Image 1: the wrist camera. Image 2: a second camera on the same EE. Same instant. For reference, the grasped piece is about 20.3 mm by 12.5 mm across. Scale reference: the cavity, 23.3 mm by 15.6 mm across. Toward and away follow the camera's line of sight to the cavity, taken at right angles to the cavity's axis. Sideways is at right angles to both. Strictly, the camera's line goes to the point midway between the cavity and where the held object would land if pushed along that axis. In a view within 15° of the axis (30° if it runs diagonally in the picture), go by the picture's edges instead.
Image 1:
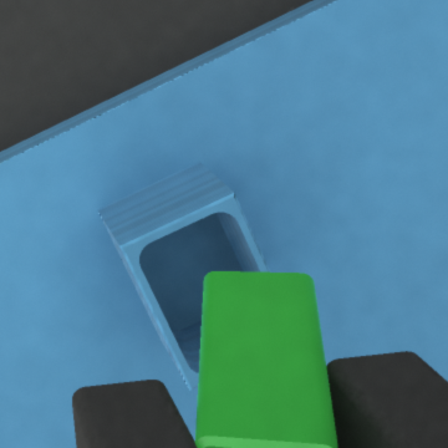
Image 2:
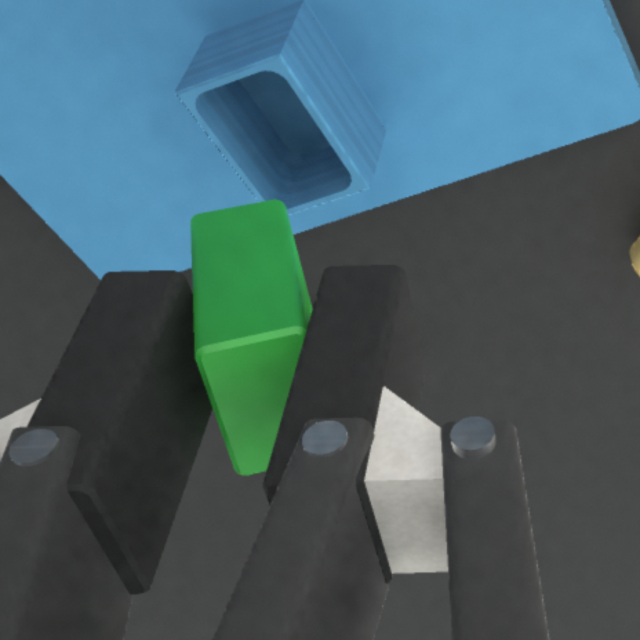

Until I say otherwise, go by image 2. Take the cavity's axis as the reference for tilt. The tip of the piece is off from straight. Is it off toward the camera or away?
away
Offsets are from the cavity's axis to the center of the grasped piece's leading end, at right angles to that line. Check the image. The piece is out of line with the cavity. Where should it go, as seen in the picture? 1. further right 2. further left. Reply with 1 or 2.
2
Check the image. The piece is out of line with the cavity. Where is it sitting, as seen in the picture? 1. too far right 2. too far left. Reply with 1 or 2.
1
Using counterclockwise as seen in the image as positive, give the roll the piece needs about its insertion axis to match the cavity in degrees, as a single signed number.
20
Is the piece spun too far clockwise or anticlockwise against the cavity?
clockwise
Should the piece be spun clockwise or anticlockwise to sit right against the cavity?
anticlockwise
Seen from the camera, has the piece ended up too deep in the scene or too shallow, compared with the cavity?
Too deep
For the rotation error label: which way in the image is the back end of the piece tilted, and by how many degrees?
Right, 13°
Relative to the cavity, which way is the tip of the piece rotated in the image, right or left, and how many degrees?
Left, 13 degrees
